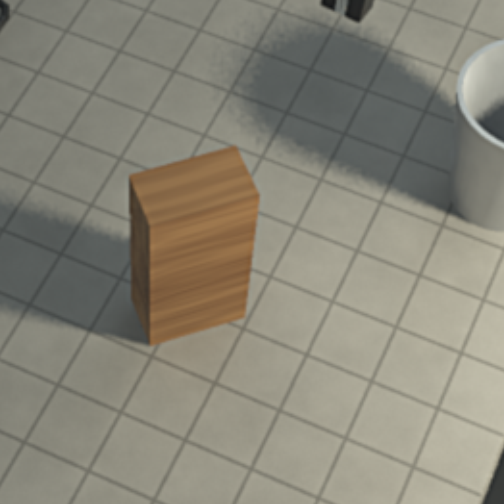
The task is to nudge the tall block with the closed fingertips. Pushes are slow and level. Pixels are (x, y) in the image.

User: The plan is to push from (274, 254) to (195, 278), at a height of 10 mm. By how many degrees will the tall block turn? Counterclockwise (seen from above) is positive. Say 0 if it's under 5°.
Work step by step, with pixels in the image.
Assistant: In the image, it goes mostly left.
The center of mass is at (190, 251). Projected to the push's height, it's at (188, 298).
The push's line passes above the center of mass.
Pushing left, above the center of mass, turns it counterclockwise.
Answer: 36
